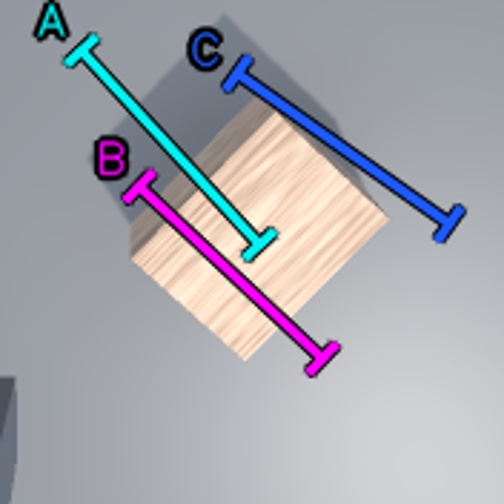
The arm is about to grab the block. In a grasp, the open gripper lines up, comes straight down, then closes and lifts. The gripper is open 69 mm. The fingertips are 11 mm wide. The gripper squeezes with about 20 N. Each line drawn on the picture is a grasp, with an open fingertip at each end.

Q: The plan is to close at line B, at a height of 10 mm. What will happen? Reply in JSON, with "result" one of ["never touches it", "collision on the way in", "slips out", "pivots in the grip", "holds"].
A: {"result": "holds"}
